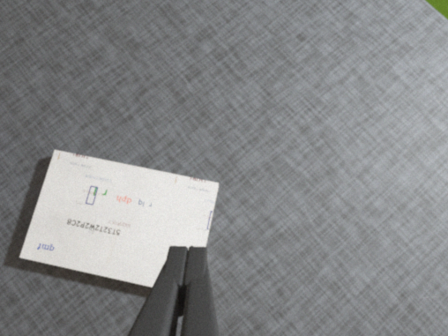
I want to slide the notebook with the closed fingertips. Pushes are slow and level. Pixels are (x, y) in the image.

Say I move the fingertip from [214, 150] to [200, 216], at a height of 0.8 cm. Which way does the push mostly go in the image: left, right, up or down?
down

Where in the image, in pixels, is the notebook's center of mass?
[123, 220]

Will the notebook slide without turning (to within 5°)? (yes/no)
no
